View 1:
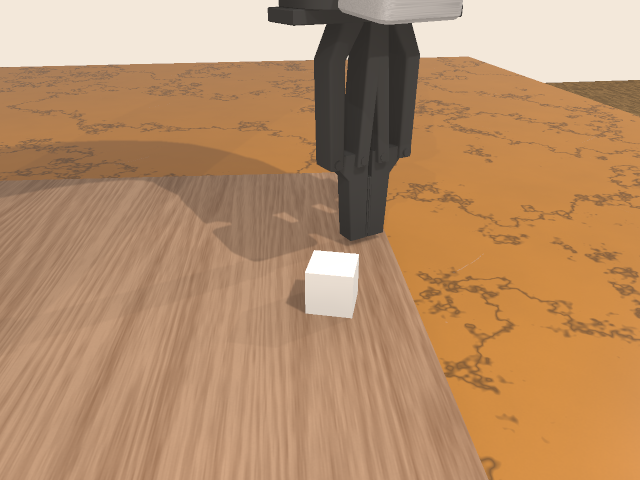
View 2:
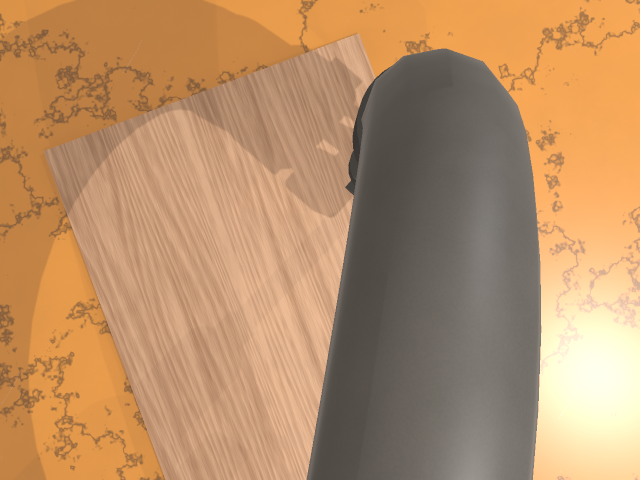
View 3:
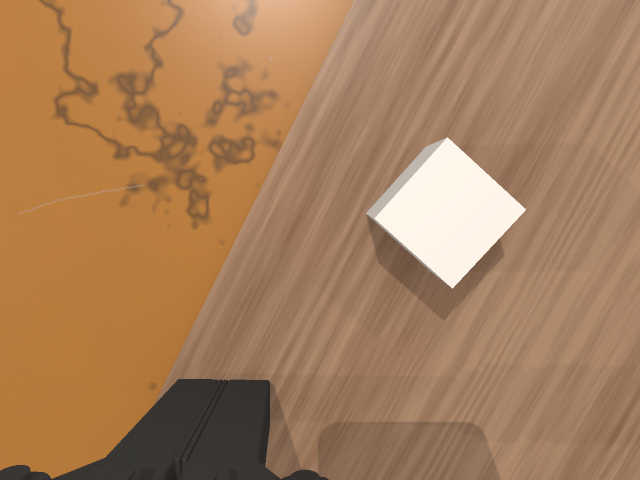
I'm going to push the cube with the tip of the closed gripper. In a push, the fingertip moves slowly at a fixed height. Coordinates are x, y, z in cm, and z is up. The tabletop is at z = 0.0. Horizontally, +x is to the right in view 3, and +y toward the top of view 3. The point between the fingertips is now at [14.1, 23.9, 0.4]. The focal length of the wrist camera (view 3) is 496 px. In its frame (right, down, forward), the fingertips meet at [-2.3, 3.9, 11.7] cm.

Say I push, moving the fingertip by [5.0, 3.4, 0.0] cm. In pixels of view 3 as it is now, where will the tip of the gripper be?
[439, 259]

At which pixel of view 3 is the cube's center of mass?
[438, 211]

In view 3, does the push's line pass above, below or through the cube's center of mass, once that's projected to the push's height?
Below it

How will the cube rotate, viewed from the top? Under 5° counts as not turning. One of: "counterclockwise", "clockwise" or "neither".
counterclockwise

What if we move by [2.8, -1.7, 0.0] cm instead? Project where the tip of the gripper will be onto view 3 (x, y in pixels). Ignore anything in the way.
[343, 471]

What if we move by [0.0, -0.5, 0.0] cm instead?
[224, 421]

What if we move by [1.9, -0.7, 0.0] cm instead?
[302, 432]

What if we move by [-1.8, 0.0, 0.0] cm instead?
[145, 402]

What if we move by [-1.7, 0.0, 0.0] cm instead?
[150, 402]
